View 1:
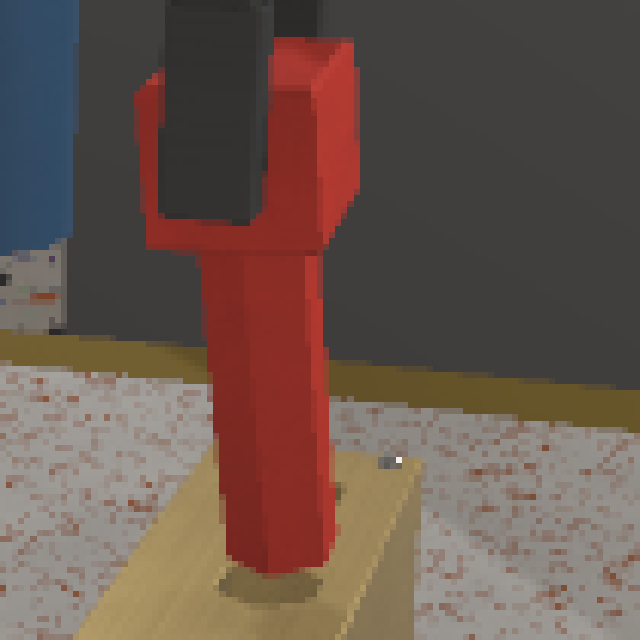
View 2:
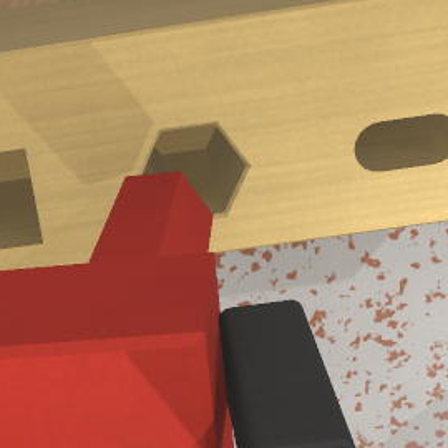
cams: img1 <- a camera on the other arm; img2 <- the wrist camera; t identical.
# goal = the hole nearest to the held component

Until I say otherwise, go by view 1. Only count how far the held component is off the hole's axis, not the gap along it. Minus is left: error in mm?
2 mm
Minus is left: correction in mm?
-2 mm
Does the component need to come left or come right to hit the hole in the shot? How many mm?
Left, 2 mm
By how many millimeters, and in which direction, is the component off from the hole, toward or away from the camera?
8 mm toward the camera
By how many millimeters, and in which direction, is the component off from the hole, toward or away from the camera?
8 mm toward the camera
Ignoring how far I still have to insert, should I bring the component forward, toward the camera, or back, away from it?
I should bring it back.
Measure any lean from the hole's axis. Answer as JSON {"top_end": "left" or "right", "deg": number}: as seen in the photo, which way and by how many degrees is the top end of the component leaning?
{"top_end": "left", "deg": 6}
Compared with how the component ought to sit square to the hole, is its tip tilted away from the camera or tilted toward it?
Away from the camera
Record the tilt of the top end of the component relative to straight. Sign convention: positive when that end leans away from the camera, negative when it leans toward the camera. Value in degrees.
-6°
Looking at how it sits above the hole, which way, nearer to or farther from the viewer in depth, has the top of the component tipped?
Toward the viewer
